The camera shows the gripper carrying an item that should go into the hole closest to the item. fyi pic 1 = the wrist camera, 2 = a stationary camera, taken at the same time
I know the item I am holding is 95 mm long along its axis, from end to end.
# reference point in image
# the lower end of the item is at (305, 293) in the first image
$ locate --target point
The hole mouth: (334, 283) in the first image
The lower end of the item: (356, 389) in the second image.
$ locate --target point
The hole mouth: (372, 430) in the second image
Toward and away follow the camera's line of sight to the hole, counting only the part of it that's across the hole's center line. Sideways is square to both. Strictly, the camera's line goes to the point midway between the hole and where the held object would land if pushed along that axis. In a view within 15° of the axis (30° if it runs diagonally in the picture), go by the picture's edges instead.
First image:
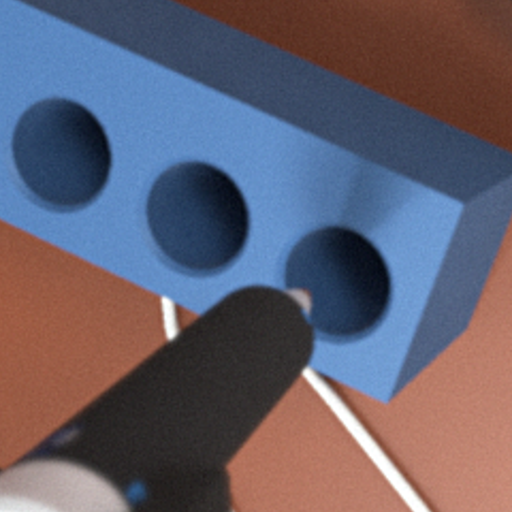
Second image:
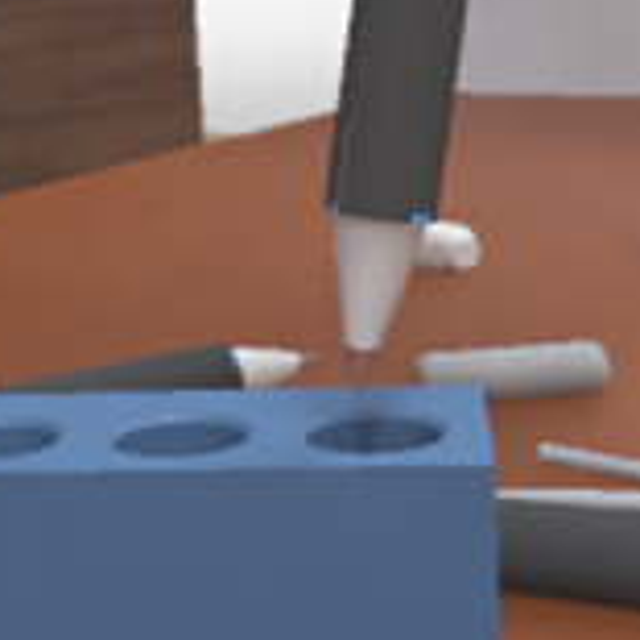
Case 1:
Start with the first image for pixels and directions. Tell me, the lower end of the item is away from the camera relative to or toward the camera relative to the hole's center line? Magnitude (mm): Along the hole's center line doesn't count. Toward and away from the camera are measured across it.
2.0 mm away
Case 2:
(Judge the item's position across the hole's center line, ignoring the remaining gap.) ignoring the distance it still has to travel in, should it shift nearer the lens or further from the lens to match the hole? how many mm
nearer the lens, 2.0 mm
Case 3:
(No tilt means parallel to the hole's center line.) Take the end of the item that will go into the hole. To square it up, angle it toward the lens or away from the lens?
Toward the lens
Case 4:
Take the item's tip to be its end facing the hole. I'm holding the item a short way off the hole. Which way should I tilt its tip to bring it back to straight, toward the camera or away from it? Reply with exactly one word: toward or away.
toward
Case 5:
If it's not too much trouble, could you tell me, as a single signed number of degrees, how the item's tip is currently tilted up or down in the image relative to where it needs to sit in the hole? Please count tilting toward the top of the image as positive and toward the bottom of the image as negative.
+5°
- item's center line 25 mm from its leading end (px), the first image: (258, 339)
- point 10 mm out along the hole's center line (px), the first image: (307, 299)
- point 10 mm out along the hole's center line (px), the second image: (369, 360)
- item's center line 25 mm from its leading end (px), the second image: (380, 209)
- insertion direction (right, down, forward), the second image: [0.06, 0.98, 0.18]
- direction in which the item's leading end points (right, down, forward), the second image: [-0.12, 0.98, 0.13]
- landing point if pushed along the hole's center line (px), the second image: (358, 433)
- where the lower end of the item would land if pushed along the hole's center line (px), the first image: (321, 284)
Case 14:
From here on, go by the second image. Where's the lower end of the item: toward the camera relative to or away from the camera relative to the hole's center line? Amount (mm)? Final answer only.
1.0 mm toward
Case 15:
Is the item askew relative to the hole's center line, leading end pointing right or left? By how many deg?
10° left
